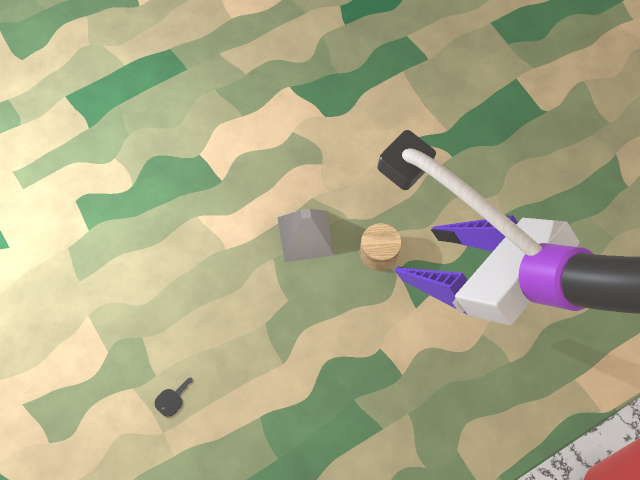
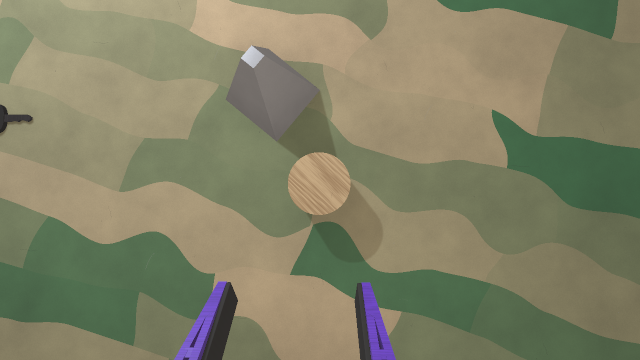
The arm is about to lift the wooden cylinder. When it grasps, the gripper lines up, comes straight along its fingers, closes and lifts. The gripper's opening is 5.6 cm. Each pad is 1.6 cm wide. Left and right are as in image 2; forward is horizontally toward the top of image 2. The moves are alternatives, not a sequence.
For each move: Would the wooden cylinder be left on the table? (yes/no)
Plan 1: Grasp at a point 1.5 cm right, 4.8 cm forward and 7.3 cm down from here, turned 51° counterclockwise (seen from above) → no
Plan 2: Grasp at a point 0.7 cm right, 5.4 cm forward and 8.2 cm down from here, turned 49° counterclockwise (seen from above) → no
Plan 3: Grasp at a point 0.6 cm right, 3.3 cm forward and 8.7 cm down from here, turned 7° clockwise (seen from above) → yes
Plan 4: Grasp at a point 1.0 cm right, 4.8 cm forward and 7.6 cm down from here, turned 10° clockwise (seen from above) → no
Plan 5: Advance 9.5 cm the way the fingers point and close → yes
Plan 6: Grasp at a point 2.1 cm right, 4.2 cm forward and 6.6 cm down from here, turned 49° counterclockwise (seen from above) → yes
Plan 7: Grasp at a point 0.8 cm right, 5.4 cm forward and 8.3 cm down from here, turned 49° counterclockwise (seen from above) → no
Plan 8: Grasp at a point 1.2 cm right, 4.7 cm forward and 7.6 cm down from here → no
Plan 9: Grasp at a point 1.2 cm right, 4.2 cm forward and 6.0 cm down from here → yes
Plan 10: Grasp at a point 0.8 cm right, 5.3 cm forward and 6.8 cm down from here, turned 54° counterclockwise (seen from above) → no
